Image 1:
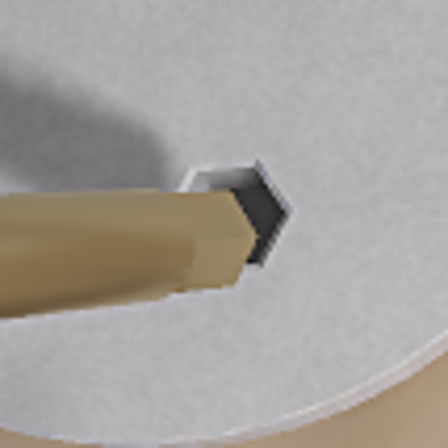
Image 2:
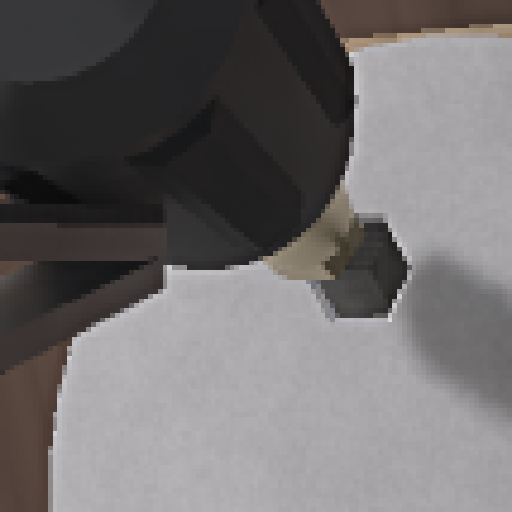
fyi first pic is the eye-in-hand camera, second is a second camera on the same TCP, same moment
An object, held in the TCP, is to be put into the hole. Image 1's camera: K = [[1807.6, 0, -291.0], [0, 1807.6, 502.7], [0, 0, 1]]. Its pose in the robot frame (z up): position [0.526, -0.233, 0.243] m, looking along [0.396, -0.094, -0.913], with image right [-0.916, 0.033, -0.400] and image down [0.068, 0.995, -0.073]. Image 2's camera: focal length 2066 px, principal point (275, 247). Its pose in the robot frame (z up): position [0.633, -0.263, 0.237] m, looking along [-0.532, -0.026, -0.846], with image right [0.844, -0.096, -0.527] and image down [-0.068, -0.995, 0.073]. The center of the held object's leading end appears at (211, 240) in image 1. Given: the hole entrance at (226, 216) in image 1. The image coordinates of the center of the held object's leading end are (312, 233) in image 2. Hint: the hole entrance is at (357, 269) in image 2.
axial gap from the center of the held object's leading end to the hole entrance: 0.76 cm
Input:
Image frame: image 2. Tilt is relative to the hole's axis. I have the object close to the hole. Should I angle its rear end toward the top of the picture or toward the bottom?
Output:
Bottom
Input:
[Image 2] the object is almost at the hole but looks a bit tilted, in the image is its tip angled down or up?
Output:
its tip is angled down.
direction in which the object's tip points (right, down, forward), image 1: [0.71, -0.14, 0.68]
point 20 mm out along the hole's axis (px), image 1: (189, 177)
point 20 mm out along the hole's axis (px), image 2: (227, 272)
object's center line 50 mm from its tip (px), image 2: (189, 107)
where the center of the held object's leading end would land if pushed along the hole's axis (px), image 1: (224, 252)
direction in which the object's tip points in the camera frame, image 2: [0.16, 0.14, 0.98]
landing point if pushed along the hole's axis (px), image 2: (359, 233)
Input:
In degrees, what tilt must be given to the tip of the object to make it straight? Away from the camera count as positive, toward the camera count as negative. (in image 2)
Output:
-23°
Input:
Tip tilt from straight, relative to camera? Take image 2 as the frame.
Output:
23° away from the camera.
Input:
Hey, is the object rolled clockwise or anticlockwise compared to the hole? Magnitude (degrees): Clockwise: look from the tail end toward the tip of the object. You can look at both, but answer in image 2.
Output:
clockwise, 2°
